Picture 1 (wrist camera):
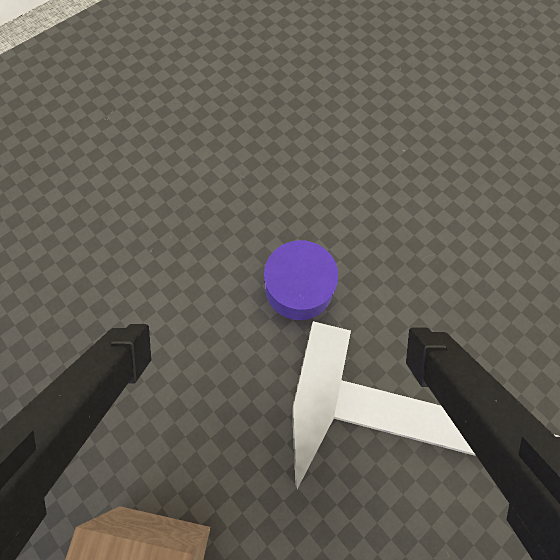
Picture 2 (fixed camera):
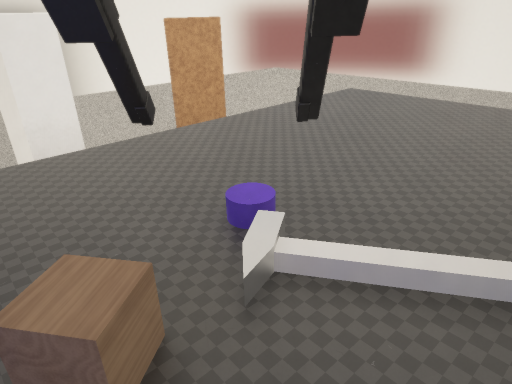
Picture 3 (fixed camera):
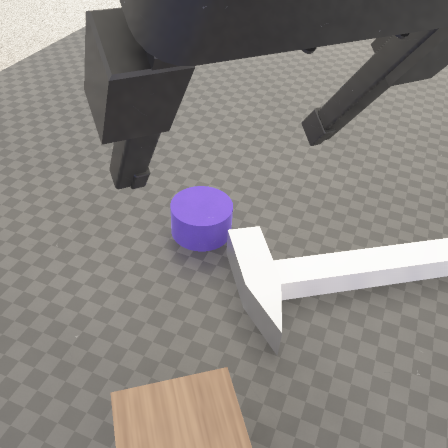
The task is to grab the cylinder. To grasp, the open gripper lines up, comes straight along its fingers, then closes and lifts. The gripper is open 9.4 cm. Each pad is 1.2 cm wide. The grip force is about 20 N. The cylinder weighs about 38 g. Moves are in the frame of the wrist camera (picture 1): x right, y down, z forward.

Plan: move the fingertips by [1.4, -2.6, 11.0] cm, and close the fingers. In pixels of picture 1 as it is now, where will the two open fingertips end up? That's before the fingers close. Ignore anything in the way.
[228, 275] and [375, 277]

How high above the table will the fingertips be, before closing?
1.8 cm

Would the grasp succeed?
Yes
